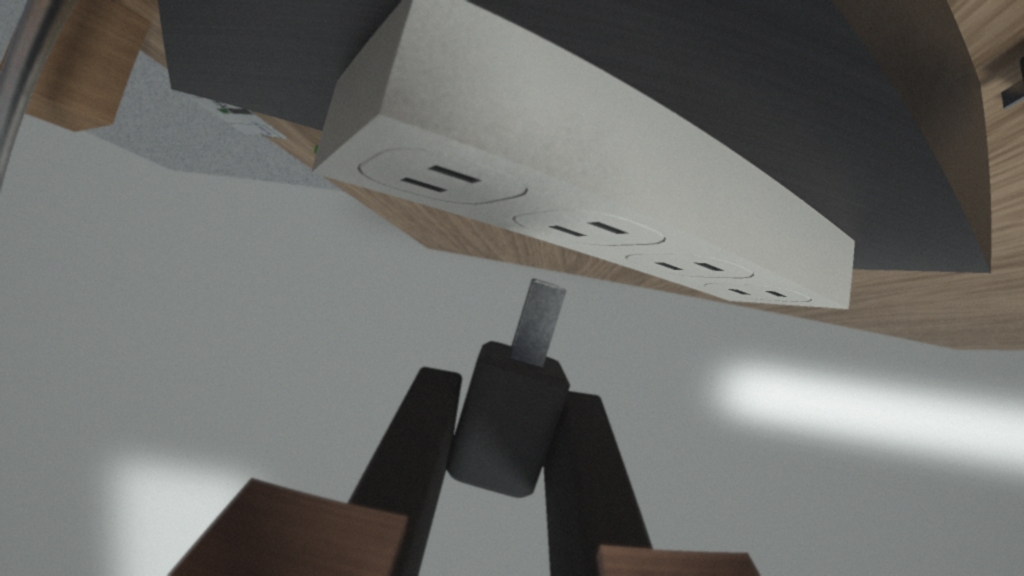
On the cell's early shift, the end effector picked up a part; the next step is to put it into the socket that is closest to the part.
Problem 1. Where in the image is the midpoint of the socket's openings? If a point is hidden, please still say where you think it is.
[586, 229]

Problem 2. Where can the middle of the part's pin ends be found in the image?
[548, 283]

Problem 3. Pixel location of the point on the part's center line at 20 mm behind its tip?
[518, 378]

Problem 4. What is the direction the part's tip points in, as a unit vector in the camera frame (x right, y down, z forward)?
[0.29, -0.96, -0.04]

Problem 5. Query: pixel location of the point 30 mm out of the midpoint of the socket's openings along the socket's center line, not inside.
[559, 377]

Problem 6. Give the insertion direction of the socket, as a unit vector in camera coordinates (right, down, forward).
[0.19, -0.98, 0.07]

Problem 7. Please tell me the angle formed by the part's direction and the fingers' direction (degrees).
82

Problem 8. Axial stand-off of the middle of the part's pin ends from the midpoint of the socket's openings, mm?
12.1 mm

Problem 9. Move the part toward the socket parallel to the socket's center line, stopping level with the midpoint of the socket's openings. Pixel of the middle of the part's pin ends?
[558, 224]

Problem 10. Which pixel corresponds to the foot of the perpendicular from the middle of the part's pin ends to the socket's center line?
[576, 288]

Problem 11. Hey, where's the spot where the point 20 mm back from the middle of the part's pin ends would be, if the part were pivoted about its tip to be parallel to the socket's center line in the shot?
[529, 382]

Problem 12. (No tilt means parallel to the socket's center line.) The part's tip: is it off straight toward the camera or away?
Toward, by 6°.

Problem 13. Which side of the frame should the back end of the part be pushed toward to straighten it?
Right

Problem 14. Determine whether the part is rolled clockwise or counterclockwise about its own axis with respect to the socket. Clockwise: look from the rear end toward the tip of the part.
Counterclockwise

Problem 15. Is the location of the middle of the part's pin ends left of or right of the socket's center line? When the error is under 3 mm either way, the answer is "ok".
Left

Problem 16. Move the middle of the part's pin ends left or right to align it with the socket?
Right
